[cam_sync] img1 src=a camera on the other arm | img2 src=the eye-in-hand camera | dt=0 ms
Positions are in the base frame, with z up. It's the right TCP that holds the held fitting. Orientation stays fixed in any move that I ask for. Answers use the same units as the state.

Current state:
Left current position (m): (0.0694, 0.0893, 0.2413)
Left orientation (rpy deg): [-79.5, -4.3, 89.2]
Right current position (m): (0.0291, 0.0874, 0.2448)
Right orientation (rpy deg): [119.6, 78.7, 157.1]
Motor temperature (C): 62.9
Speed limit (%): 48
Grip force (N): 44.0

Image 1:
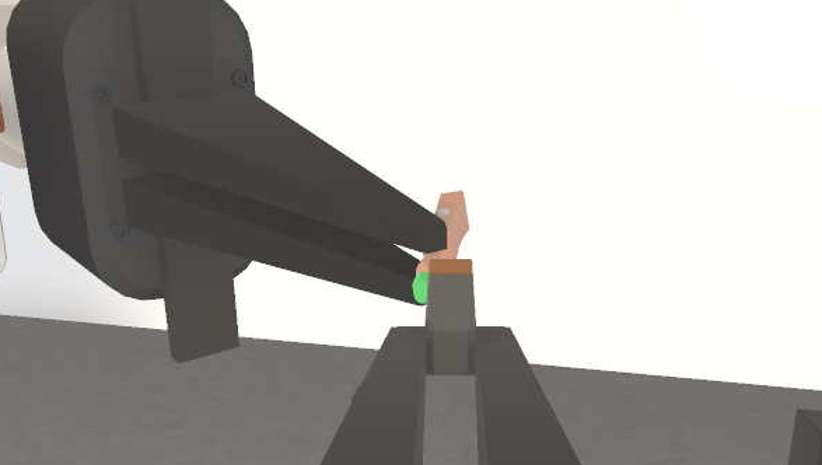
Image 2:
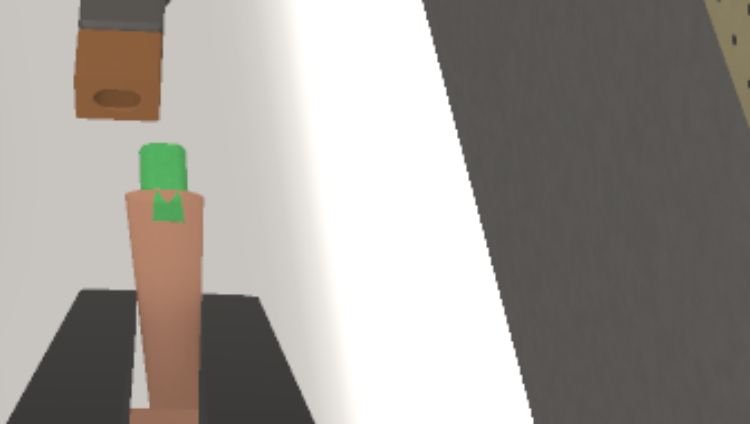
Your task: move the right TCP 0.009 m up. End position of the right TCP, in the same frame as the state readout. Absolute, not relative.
(0.0291, 0.0874, 0.2538)
